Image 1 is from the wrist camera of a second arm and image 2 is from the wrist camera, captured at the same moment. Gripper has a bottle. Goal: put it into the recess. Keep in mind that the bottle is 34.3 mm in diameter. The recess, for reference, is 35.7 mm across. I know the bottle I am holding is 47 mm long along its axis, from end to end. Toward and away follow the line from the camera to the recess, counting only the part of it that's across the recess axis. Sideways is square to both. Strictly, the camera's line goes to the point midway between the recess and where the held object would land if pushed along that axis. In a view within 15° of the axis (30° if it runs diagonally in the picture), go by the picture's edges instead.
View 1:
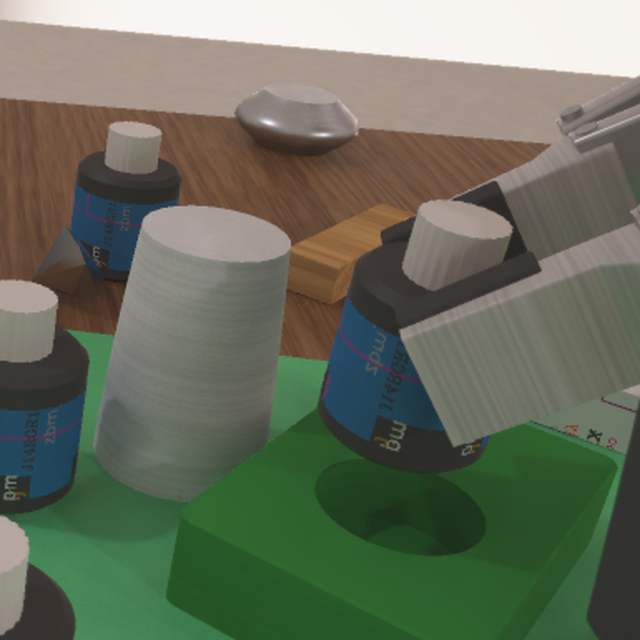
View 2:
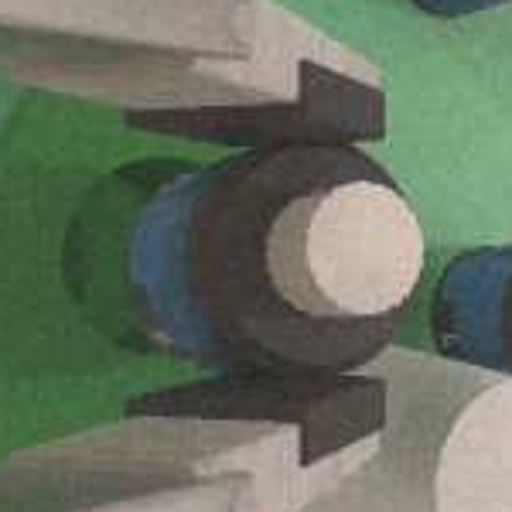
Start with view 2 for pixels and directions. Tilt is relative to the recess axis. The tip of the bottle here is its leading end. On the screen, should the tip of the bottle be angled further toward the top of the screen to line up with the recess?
Yes
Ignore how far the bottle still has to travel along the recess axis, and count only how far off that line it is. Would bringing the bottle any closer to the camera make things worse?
No
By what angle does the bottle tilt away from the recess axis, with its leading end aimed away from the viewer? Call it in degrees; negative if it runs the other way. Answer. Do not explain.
1
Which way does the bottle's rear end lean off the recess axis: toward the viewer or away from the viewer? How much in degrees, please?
Toward, 1 degree
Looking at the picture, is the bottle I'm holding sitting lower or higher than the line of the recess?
lower
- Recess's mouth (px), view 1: [399, 504]
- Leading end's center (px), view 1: [398, 429]
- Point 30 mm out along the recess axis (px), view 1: [435, 379]
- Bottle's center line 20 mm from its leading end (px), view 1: [424, 346]
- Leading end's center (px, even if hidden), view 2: [225, 269]
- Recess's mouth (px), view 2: [168, 256]
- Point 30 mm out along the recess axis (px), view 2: [238, 254]
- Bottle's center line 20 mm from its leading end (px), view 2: [276, 261]
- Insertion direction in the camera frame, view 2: [-0.63, 0.03, 0.77]
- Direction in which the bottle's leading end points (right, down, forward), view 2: [-0.61, 0.09, 0.79]
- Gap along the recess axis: 16.1 mm
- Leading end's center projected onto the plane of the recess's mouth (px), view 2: [189, 269]
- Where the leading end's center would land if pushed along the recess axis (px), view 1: [380, 494]
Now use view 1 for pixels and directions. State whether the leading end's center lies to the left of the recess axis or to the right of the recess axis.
Left
